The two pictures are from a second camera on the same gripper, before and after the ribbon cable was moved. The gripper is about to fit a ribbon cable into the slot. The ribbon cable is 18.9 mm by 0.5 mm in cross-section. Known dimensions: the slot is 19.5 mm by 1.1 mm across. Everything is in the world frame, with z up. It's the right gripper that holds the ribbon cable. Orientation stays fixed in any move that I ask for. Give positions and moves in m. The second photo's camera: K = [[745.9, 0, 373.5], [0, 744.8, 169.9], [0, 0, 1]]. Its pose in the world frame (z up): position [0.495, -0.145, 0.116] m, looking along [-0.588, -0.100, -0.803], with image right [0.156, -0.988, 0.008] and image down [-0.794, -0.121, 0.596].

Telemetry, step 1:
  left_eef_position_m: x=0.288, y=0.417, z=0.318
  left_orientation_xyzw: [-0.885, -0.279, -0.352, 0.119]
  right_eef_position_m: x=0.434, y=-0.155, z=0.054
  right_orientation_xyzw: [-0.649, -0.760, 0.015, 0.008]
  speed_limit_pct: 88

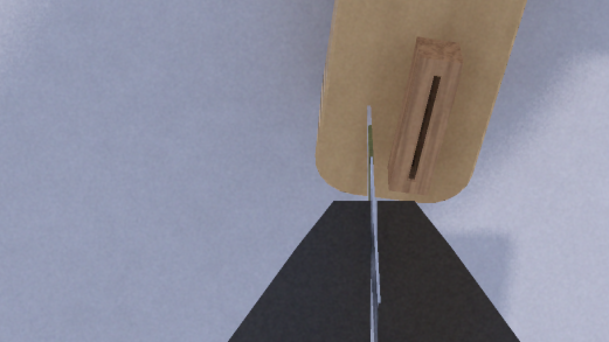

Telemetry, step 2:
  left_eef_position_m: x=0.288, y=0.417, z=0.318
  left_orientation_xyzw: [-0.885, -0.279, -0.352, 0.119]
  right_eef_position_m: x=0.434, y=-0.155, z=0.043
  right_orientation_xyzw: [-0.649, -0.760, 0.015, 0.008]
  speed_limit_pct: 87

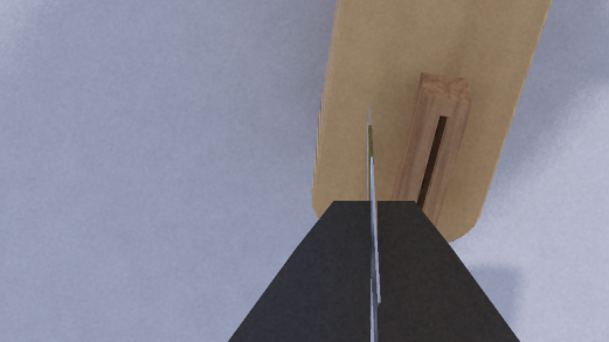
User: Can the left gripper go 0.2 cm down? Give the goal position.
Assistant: x=0.288, y=0.417, z=0.316
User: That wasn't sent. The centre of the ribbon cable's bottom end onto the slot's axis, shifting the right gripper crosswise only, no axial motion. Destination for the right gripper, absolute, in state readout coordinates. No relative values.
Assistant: x=0.431, y=-0.164, z=0.043
